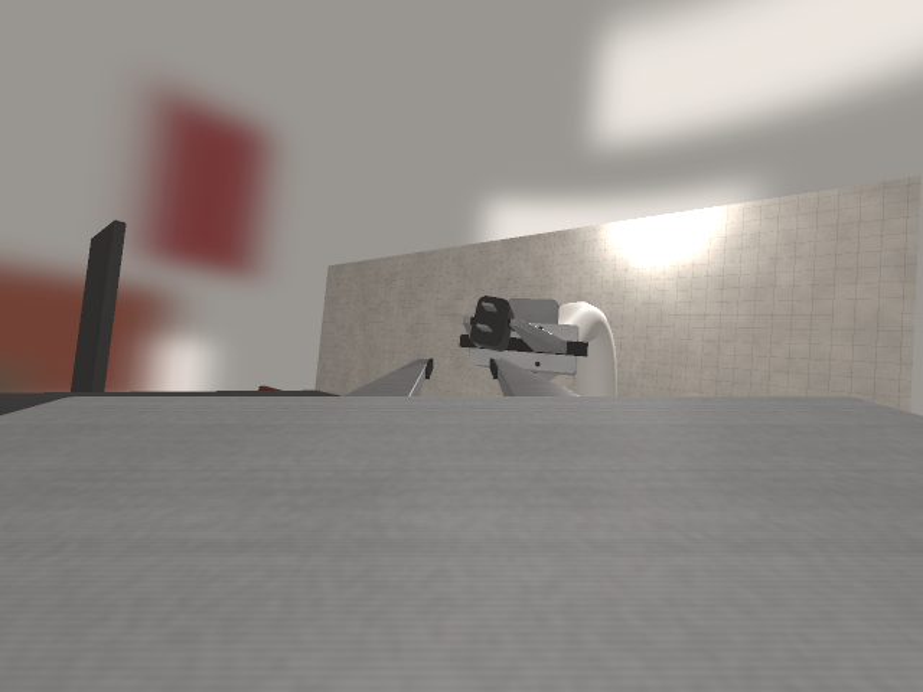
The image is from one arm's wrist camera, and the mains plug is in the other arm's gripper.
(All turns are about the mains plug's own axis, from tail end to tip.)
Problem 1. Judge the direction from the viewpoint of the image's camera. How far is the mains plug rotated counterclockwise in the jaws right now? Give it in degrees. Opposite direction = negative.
-7.2
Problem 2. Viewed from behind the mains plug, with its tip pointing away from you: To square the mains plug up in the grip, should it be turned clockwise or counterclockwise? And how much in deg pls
Clockwise, 7.2°
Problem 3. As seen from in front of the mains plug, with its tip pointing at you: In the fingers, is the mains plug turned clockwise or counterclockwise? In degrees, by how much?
Clockwise, 7.2°
